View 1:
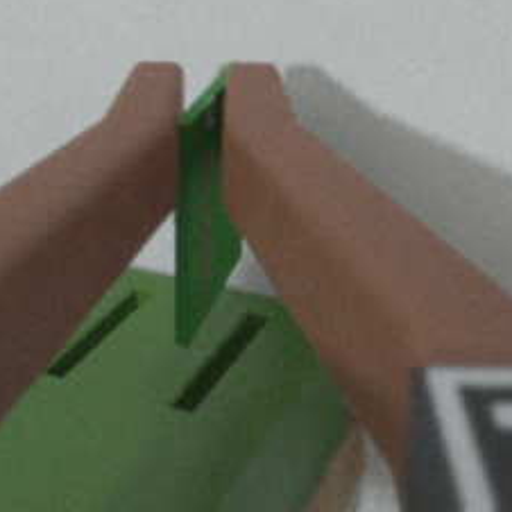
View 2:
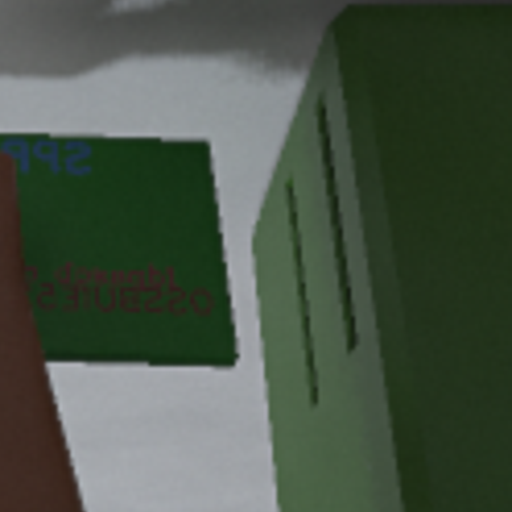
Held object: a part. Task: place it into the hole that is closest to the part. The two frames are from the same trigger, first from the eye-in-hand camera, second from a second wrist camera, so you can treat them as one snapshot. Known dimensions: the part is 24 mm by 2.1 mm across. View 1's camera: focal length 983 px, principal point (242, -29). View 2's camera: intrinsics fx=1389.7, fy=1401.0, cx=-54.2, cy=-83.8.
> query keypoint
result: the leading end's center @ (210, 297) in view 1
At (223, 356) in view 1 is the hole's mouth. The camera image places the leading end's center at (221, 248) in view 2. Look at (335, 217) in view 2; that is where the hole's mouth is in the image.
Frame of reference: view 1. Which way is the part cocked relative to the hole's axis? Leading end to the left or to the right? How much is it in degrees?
Left, 5°
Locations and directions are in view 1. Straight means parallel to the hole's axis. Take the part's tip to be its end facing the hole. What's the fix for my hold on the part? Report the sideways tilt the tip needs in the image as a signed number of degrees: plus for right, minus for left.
5°
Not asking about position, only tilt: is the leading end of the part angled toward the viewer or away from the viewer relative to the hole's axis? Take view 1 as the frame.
Away
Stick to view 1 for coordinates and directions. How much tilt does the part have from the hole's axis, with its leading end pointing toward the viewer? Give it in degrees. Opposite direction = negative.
-3
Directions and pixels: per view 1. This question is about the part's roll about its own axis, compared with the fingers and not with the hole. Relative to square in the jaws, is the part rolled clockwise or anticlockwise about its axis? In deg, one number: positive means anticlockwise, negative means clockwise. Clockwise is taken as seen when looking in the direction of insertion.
-17
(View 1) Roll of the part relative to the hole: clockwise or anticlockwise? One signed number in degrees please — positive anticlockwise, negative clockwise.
10
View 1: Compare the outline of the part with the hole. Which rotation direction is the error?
Counterclockwise
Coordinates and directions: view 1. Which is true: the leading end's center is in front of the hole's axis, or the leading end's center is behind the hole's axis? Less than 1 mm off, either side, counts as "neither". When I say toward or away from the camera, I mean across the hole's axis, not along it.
In front
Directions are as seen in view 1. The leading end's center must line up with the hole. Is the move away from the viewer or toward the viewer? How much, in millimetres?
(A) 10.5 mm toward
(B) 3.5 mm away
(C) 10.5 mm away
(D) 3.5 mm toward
B
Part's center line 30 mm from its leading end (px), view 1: (211, 103)
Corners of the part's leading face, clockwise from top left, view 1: (228, 254), (241, 256), (189, 348), (174, 345)
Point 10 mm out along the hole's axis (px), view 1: (217, 295)
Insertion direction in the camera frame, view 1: [0.08, 0.98, 0.20]
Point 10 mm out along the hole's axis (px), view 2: (235, 217)
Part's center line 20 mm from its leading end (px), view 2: (22, 241)
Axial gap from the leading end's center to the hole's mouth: 11.8 mm
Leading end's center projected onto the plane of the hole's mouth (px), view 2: (341, 248)
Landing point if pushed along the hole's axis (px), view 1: (217, 370)
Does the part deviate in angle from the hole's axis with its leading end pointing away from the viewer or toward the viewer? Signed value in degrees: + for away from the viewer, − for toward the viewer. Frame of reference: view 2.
6
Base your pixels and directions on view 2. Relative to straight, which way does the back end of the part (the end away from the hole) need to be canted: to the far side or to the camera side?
Far side
